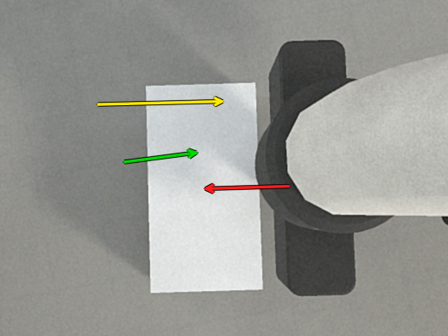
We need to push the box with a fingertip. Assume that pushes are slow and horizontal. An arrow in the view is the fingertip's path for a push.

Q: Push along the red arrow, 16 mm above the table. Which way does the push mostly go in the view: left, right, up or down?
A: left

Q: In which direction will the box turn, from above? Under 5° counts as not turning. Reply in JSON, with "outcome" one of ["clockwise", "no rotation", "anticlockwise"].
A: {"outcome": "no rotation"}
